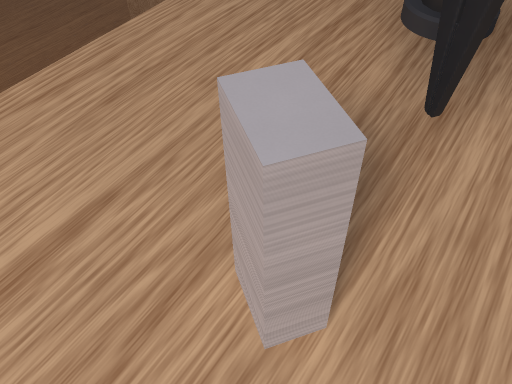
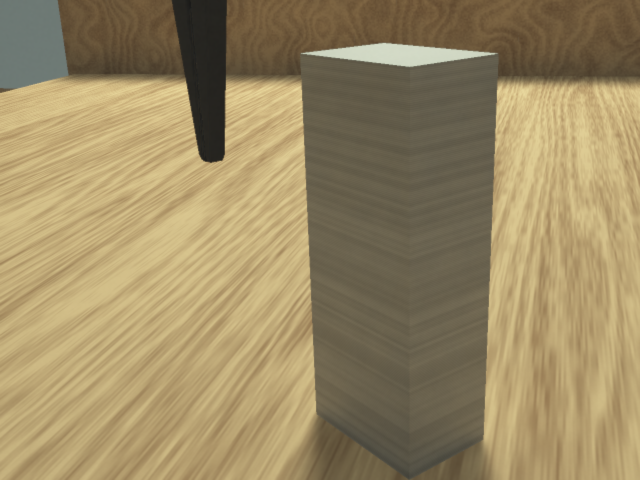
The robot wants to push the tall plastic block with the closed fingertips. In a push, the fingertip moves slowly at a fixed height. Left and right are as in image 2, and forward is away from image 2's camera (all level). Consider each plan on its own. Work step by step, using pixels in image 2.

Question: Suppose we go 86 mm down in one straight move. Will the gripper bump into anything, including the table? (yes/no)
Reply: Path of the gripper's tip: (212, 160) to (236, 446)
Height above the table: 107 mm to 20 mm
Nothing is in the way.
Answer: no

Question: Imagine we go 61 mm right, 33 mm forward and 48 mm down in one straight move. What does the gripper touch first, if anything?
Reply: Path of the gripper's tip: (212, 160) to (429, 273)
Height above the table: 107 mm to 59 mm
After 54 mm, a finger hits the tall plastic block at (343, 58).
Answer: The tall plastic block

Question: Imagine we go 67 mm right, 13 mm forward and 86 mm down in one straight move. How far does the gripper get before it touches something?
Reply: Path of the gripper's tip: (212, 160) to (458, 413)
Height above the table: 107 mm to 21 mm
After 76 mm, a finger hits the tall plastic block at (408, 66).
Answer: About 76 mm
